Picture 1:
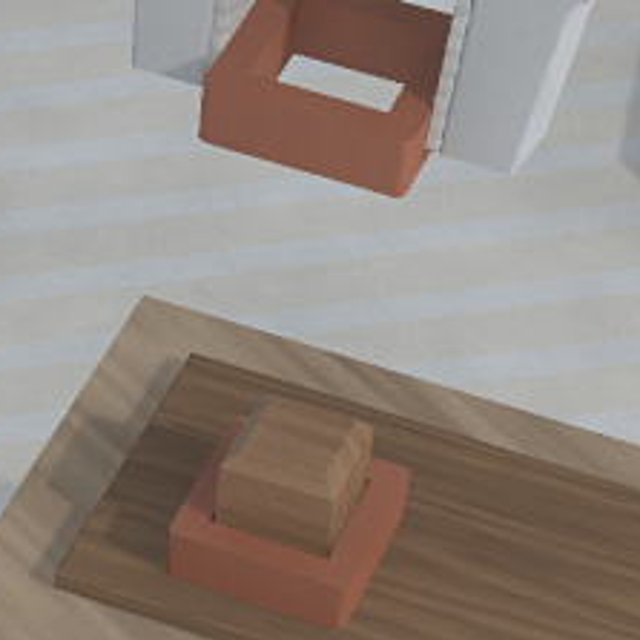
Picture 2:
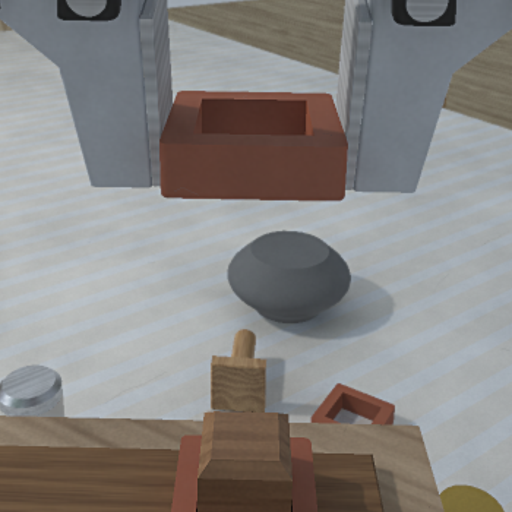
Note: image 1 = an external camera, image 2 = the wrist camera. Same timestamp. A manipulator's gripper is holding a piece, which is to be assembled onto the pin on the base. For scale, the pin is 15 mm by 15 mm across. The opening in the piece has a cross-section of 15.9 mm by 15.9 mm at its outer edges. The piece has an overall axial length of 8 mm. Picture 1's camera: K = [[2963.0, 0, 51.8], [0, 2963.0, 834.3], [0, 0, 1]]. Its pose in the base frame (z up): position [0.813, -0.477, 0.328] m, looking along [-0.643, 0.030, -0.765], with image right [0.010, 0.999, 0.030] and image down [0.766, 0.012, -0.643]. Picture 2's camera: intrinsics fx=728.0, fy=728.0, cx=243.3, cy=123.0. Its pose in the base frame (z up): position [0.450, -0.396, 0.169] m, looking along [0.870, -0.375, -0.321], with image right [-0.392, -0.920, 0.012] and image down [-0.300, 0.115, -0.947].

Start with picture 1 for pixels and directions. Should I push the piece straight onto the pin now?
Yes. It's lined up and straight, so guide it straight on.
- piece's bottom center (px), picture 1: (335, 111)
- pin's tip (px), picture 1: (299, 434)
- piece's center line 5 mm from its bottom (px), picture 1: (340, 73)
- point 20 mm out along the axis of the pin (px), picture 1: (315, 308)
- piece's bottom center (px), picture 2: (253, 165)
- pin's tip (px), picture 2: (245, 434)
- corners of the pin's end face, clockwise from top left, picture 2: (214, 411), (278, 412), (279, 460), (210, 459)
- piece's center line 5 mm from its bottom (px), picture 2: (253, 133)
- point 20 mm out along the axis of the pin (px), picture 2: (247, 332)
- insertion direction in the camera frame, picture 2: [-0.01, 0.95, 0.32]
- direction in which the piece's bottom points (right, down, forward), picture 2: [-0.01, 0.95, 0.32]
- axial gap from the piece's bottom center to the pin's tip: 48 mm
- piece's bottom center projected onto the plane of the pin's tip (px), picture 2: (248, 434)
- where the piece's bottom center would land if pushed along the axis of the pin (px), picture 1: (295, 434)
